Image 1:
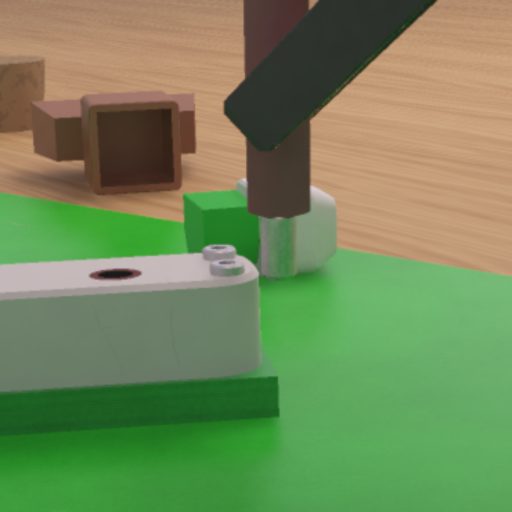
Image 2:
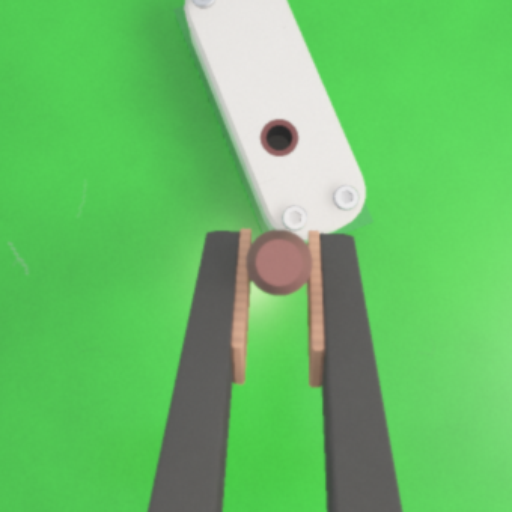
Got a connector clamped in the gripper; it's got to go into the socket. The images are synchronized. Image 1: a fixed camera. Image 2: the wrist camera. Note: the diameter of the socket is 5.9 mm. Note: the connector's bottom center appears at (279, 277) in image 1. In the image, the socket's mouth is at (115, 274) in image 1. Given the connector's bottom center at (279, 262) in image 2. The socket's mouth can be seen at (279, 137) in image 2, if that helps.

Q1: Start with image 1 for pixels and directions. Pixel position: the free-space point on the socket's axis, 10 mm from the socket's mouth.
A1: (112, 214)
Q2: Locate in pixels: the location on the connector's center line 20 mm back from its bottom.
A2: (278, 153)
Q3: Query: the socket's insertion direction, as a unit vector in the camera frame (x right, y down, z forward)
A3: [0.03, 0.96, 0.29]
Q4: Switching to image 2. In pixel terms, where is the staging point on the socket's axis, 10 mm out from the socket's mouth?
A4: (281, 127)
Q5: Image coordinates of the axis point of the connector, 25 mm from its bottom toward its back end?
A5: (279, 262)
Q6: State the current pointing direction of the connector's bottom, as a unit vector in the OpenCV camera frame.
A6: [0.07, 0.12, 0.99]
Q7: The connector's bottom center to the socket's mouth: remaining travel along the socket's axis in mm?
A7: 0.3 mm
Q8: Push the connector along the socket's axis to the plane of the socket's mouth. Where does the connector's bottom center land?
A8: (279, 262)
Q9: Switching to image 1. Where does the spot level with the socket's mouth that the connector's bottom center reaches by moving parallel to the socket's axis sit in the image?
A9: (279, 279)
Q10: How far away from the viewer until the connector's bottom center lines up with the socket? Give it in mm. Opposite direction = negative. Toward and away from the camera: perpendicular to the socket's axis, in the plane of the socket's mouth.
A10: 8.2
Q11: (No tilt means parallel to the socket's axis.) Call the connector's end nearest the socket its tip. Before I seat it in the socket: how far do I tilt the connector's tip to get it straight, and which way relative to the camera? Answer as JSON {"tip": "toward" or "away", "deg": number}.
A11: {"tip": "toward", "deg": 3}
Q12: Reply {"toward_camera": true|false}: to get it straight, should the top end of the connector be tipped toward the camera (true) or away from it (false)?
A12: {"toward_camera": false}
